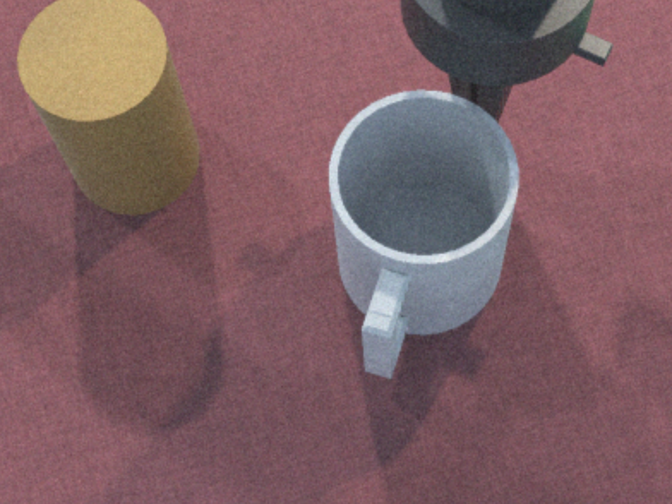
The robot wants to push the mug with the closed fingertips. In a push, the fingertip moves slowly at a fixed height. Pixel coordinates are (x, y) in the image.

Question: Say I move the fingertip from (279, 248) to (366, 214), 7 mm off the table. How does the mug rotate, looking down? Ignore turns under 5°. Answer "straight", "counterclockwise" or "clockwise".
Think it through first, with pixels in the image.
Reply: In the image, it goes mostly right.
The center of mass is at (417, 236). Projected to the push's height, it's at (416, 263).
The push's line passes above the center of mass.
Pushing right, above the center of mass, turns it clockwise.
Answer: clockwise
